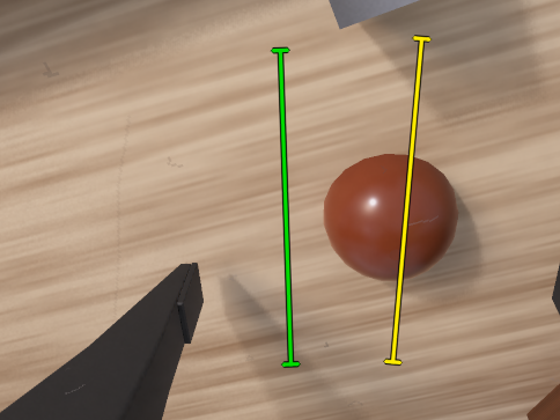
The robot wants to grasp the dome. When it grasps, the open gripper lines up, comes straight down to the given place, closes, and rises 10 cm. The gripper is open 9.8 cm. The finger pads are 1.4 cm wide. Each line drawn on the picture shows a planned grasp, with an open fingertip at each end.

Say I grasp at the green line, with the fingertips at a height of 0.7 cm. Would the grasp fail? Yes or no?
Yes
